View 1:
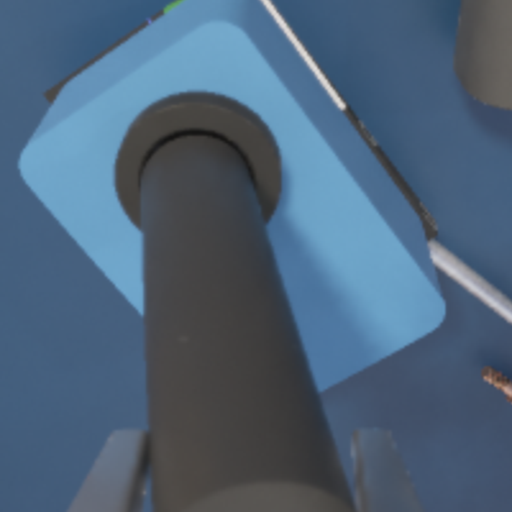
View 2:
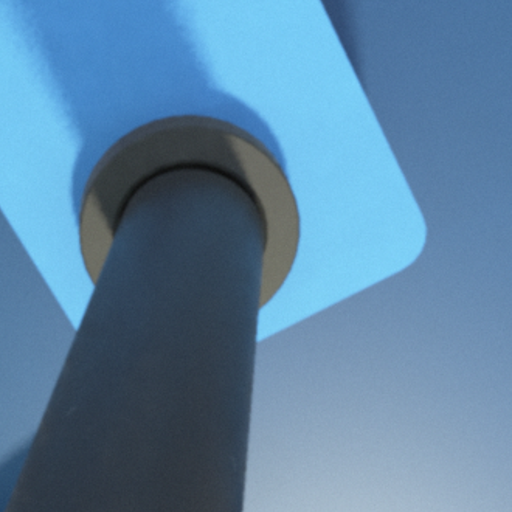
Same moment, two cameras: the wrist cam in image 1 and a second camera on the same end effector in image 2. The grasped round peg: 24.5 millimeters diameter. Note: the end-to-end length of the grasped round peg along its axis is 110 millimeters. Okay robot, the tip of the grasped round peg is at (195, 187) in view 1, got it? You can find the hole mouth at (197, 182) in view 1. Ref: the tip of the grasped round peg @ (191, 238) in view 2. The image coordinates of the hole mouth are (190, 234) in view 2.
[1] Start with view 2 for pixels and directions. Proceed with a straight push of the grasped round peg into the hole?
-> No. Swing the grasped round peg's tail end 9 degrees right, pivoting on its tip. Then push it straight in.
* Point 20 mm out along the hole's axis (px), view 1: (188, 225)
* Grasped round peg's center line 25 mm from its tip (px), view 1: (203, 237)
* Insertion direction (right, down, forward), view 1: [0.01, -0.30, 0.95]
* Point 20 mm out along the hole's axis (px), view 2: (199, 277)
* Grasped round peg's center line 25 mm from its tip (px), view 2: (177, 299)
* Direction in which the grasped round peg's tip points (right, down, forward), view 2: [0.09, -0.38, 0.92]
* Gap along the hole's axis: 2.1 mm
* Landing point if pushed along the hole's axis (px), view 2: (191, 234)
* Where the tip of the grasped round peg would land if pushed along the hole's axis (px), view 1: (196, 182)

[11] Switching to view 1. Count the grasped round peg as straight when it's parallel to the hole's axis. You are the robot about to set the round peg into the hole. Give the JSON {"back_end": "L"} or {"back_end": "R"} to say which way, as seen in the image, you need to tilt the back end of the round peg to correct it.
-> {"back_end": "L"}

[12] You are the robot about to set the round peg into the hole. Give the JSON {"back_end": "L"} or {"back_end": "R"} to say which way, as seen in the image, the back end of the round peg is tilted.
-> {"back_end": "R"}

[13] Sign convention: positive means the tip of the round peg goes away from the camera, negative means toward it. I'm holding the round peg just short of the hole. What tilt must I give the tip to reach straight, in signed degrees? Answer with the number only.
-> -5

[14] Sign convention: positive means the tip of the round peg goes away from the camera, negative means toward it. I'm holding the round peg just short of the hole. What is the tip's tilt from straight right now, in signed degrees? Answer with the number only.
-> 5
